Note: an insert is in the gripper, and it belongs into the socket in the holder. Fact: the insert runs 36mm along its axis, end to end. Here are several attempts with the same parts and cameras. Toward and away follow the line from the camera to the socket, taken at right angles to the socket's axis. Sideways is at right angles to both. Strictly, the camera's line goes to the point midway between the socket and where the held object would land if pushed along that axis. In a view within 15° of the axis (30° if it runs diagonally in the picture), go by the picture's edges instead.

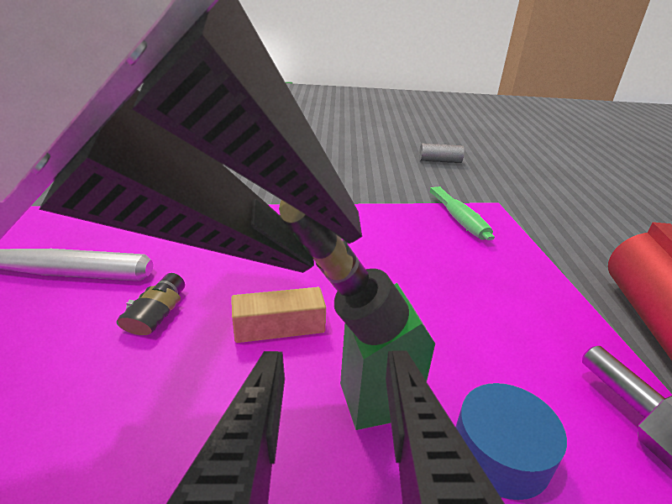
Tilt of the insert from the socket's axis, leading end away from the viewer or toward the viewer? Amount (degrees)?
0°
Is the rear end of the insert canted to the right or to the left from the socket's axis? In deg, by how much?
0°
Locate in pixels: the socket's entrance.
(360, 292)
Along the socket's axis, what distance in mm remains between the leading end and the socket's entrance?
5.5 mm

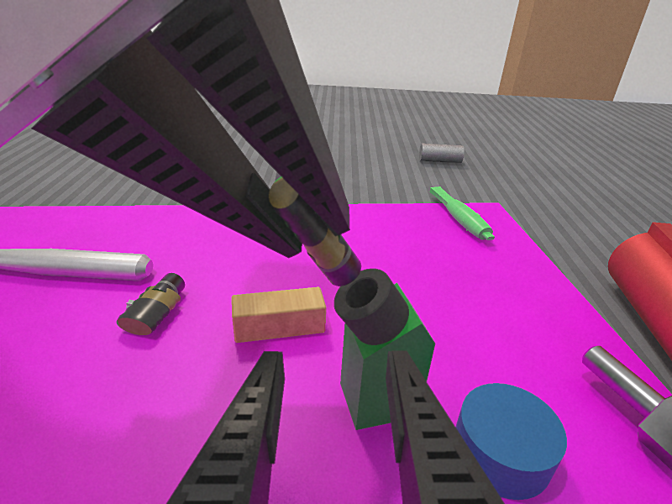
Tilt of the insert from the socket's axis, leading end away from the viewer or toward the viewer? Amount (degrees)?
0°
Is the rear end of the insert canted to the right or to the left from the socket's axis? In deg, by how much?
0°
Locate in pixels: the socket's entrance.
(360, 292)
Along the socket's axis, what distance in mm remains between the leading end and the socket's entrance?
10.7 mm

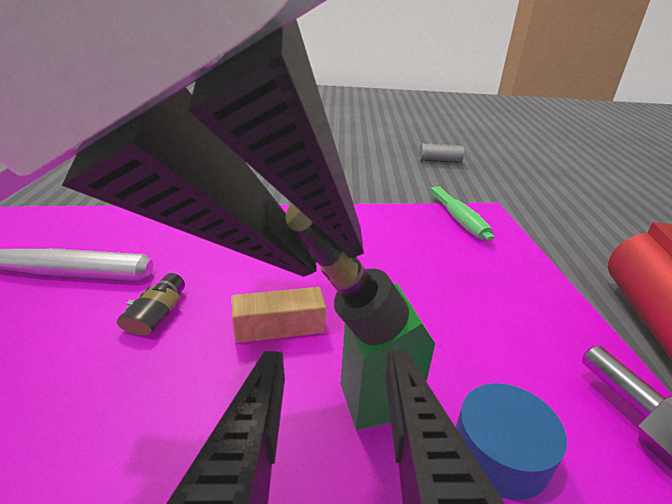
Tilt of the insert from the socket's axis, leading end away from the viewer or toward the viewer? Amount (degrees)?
0°
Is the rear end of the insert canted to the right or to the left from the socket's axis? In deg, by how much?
0°
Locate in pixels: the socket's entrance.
(360, 292)
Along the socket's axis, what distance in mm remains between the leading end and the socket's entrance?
2.0 mm

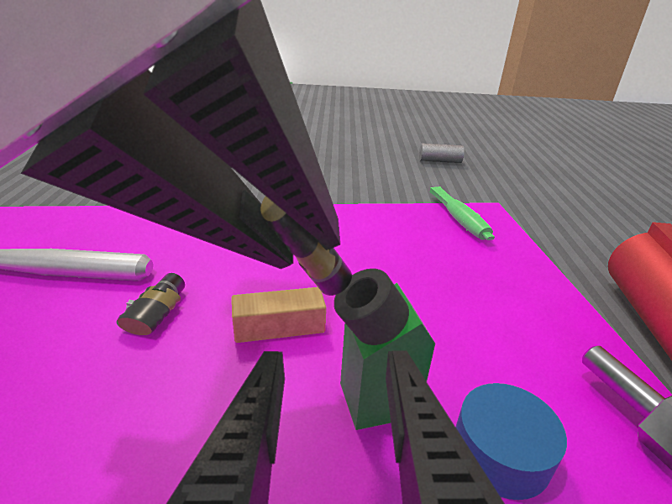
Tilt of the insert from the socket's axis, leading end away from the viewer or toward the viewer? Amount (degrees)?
0°
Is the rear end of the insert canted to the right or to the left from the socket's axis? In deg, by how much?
0°
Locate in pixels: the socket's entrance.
(360, 292)
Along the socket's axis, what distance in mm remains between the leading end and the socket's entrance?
8.1 mm
